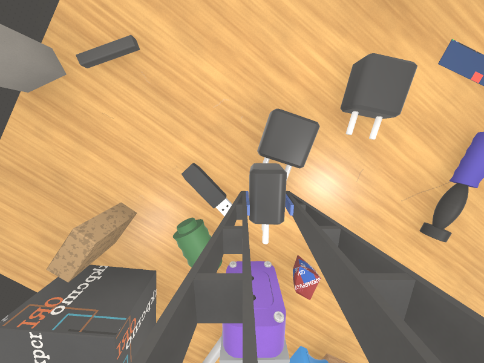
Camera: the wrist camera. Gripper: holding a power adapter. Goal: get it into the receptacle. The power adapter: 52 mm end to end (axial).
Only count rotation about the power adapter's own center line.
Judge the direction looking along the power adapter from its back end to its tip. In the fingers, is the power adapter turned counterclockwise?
No

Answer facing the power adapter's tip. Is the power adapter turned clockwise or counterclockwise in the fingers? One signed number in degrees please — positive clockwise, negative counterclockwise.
-5

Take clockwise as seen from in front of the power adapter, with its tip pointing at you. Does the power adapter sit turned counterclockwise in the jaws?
Yes
